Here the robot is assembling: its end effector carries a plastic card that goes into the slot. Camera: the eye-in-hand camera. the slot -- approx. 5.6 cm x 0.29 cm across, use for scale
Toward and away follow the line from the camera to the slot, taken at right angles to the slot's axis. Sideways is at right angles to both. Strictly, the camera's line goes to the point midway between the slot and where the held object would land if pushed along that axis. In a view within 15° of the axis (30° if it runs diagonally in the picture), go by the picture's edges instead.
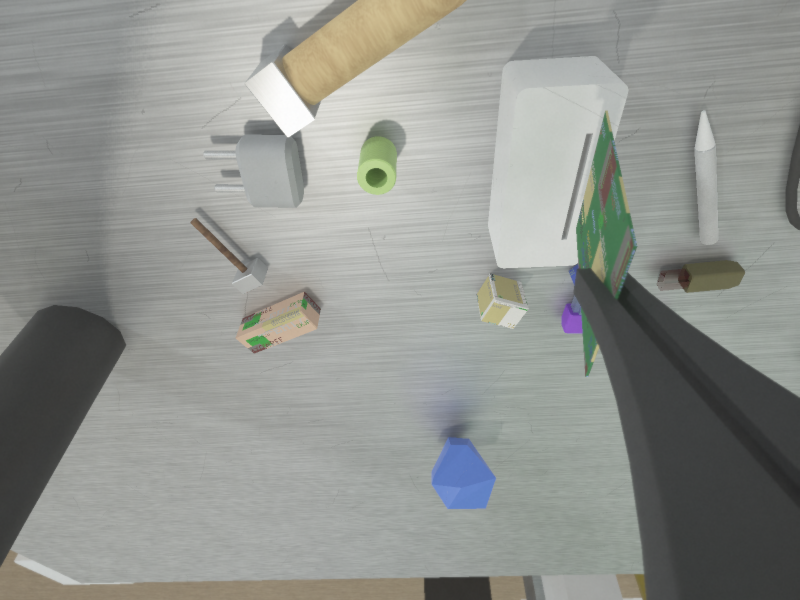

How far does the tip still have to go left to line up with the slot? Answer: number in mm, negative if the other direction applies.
8
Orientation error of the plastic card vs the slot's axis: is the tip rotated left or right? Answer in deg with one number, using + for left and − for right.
-10.9
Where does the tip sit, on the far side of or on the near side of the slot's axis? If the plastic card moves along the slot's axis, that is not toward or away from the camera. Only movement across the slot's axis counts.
Near side
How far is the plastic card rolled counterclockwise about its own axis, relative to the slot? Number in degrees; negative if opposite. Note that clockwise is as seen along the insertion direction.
0.6
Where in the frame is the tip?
[590, 175]
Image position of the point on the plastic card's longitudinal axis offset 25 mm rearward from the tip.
[594, 207]
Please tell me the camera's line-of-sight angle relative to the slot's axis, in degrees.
36.0
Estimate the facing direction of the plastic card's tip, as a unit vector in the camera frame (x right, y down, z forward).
[0.24, -0.69, 0.69]
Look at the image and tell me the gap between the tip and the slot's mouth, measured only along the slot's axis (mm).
15
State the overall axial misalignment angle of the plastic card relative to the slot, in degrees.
13.3
